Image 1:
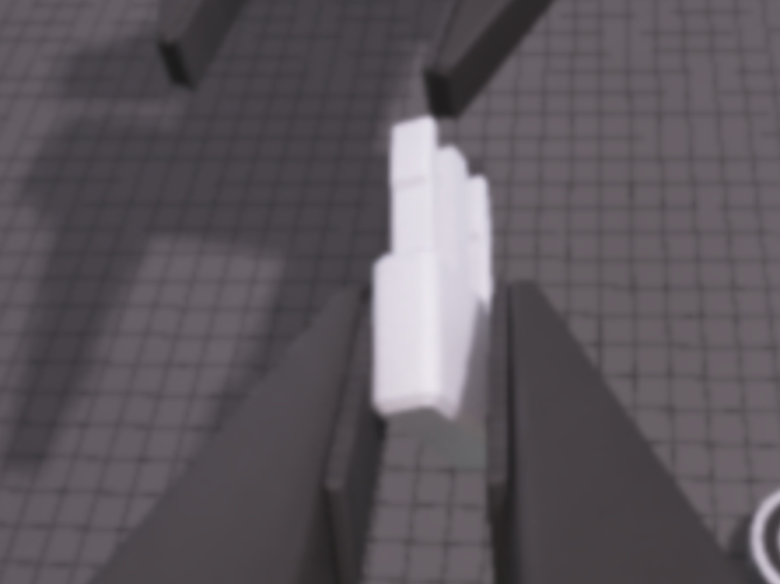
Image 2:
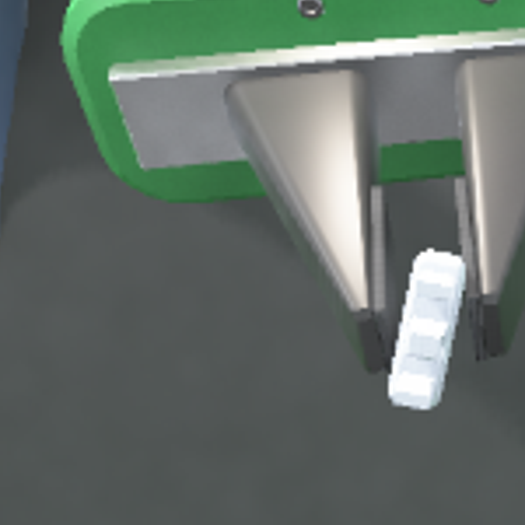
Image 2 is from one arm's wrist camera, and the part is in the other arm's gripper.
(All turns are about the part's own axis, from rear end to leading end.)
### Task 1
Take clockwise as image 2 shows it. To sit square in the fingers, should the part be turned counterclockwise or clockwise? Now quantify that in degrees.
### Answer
20° counterclockwise
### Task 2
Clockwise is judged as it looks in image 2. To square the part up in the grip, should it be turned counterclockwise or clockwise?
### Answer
Counterclockwise
